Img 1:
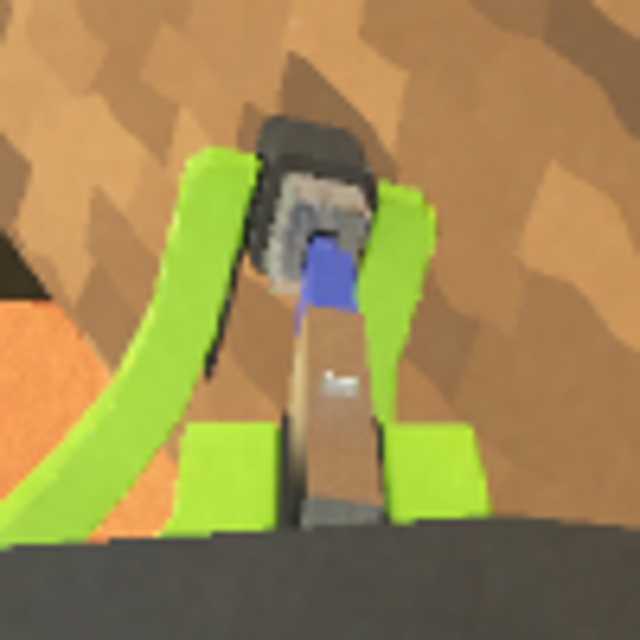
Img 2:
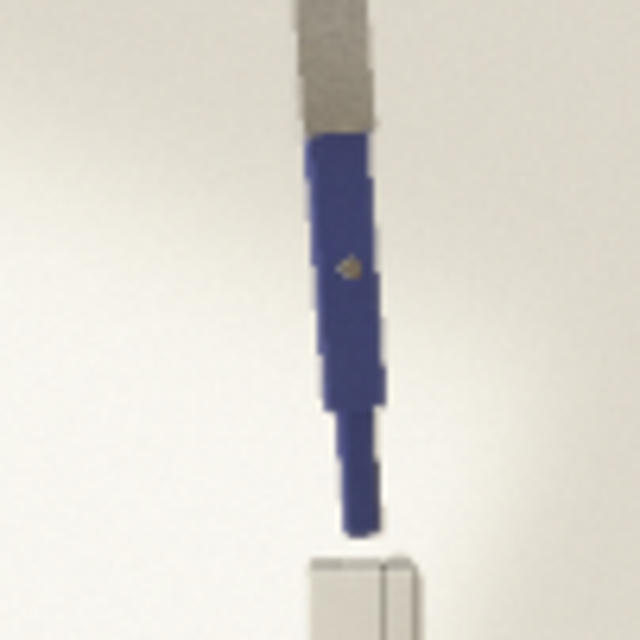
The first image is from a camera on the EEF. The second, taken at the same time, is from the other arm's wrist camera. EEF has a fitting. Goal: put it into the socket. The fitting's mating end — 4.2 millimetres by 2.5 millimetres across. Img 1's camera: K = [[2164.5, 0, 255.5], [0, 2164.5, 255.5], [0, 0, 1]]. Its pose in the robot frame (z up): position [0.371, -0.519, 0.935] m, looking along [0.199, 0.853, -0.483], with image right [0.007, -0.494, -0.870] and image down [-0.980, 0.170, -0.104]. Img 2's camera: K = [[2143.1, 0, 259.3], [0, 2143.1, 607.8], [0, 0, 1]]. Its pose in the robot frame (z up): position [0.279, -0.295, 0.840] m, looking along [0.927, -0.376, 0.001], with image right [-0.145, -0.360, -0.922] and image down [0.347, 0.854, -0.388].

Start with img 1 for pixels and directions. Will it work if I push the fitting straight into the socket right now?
Not yet. Tilt the fitting's rear end 3° right, pivoting on its tip. Roll it 4° clockwise, as seen from its rear end. Then push it straight in.
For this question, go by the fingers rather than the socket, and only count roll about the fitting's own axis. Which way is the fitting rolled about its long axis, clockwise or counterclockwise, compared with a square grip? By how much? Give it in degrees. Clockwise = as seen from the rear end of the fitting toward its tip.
Unclear from this view: somewhere between 14° clockwise and 19° counterclockwise. A closer look or another angle would help.
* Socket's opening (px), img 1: (321, 254)
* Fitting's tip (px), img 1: (323, 260)
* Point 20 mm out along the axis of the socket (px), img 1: (339, 324)
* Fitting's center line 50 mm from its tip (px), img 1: (331, 462)
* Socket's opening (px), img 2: (362, 563)
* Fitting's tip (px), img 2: (363, 534)
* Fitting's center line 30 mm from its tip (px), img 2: (331, 79)
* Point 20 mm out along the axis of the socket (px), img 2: (362, 263)
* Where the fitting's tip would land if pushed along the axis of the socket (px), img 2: (363, 563)
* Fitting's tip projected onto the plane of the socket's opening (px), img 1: (321, 254)
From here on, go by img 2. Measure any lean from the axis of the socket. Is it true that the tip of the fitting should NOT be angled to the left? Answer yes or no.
no
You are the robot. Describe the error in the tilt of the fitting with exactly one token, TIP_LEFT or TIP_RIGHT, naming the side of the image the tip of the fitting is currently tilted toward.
TIP_RIGHT
